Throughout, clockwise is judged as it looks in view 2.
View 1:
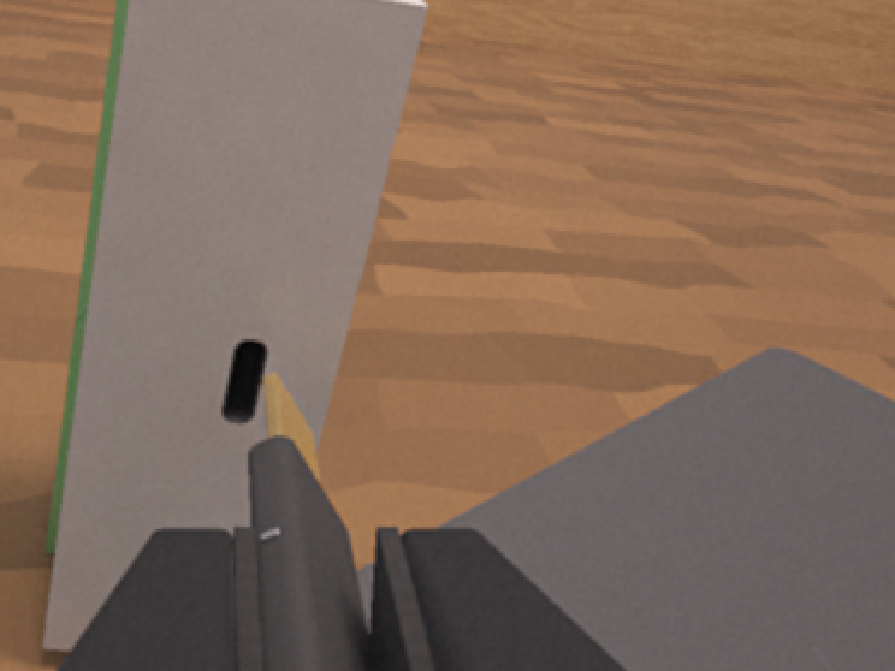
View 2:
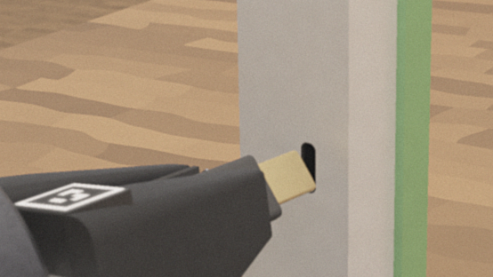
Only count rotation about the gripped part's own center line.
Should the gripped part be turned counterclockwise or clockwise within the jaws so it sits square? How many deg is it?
28° clockwise
